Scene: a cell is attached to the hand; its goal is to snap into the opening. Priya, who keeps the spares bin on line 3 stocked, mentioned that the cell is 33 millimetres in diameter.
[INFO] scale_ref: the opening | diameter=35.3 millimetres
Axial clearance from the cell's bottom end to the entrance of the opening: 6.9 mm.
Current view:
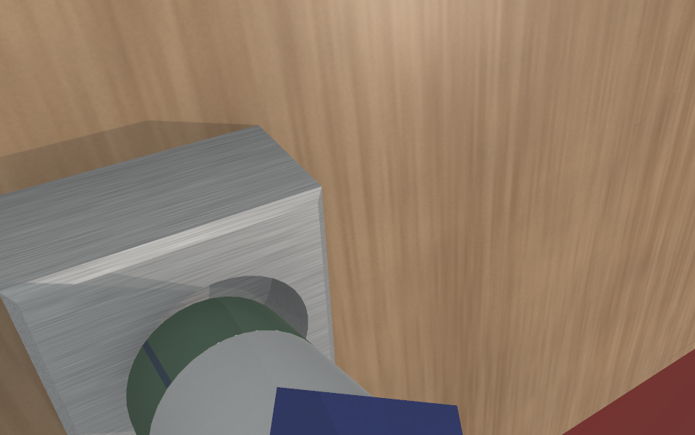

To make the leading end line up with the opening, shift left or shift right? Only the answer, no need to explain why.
Right

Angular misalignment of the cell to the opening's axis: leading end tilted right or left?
Left

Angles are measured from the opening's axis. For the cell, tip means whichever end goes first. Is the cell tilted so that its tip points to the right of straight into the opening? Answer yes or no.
no

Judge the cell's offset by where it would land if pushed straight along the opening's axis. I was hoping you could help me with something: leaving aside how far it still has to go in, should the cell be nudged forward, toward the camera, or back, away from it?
back

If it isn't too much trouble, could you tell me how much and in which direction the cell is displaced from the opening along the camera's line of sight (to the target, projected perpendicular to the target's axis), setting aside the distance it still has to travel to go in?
1.9 mm toward the camera
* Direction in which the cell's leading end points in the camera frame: [-0.50, -0.22, 0.84]
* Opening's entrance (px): [229, 349]
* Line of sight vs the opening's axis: 46 degrees
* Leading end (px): [216, 378]
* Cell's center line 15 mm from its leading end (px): [245, 417]
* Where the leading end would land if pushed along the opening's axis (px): [204, 355]
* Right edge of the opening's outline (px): [305, 306]

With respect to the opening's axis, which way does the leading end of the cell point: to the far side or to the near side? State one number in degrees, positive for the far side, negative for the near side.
15

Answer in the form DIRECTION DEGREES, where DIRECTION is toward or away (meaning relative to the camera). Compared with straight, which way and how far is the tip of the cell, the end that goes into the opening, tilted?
away 15
